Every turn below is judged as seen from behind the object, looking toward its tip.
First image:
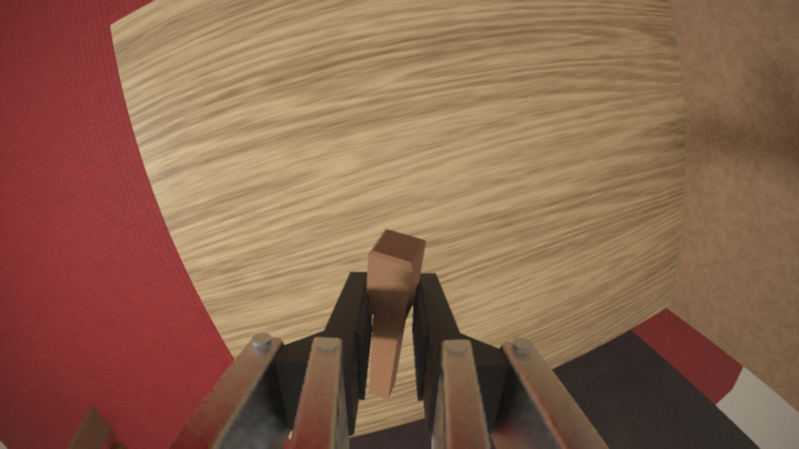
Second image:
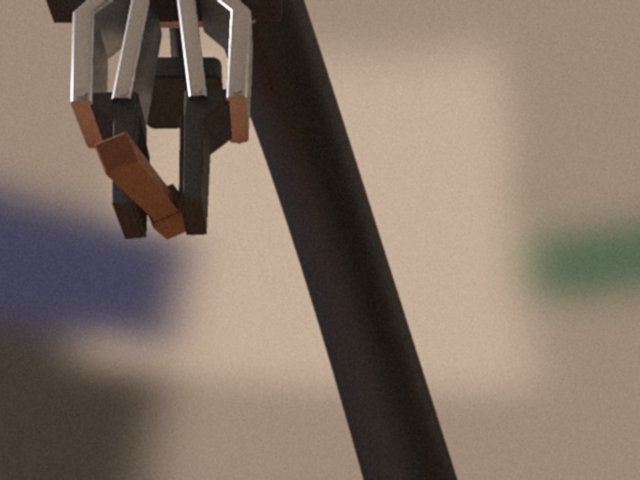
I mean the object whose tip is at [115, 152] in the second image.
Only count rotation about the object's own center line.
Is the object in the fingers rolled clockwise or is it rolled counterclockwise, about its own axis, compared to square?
Clockwise
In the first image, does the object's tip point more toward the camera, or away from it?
Away
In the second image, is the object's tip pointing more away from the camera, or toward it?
Toward
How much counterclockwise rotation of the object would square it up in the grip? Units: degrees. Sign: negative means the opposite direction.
20
